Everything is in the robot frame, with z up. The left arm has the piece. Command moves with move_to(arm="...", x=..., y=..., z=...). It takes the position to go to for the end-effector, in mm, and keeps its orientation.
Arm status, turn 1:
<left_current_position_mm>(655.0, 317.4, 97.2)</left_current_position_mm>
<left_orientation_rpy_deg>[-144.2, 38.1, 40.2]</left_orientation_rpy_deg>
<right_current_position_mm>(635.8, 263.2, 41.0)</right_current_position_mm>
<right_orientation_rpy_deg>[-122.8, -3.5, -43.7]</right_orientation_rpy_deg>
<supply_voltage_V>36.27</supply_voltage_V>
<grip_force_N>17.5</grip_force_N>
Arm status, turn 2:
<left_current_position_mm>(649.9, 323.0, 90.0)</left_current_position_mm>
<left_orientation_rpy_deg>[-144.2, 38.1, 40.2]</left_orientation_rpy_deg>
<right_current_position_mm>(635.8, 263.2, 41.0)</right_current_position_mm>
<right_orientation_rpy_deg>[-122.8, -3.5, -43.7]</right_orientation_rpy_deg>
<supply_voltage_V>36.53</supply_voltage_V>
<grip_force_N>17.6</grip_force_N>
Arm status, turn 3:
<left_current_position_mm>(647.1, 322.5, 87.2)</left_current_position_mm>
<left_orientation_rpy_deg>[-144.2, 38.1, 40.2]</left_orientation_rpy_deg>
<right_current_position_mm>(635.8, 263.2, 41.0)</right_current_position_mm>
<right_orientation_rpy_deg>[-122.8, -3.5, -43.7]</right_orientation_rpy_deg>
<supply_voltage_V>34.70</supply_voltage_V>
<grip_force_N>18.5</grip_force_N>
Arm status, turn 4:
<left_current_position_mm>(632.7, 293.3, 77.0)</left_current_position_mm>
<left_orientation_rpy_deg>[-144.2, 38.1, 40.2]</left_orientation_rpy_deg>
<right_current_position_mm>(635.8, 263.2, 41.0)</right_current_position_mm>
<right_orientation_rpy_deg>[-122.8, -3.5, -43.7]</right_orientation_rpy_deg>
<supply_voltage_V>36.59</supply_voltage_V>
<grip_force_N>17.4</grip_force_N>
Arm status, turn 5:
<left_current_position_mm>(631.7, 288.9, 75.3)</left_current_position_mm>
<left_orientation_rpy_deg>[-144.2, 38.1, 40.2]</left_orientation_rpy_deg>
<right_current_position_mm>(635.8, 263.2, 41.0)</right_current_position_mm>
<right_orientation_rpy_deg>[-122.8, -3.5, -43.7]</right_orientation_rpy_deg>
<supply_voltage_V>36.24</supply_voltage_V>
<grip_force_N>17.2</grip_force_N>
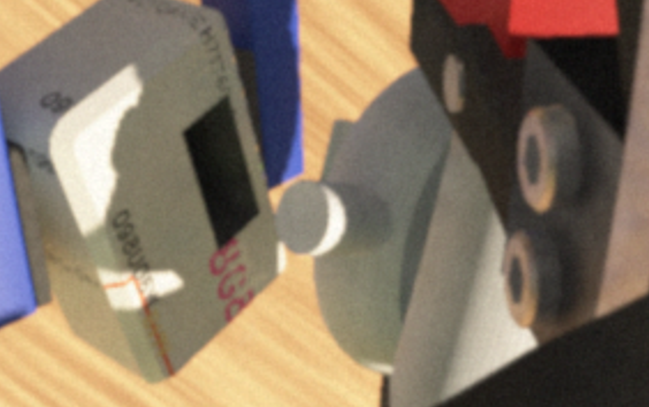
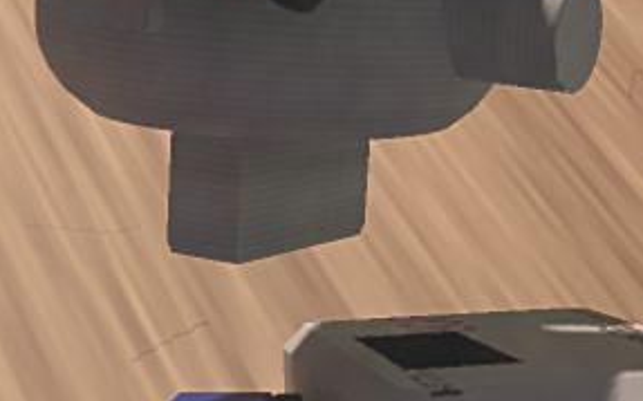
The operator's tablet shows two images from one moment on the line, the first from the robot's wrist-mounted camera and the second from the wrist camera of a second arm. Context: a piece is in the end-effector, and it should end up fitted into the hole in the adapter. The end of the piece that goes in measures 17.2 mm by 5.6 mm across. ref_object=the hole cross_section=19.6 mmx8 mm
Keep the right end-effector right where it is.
move_to(arm="right", x=635.8, y=263.2, z=41.0)
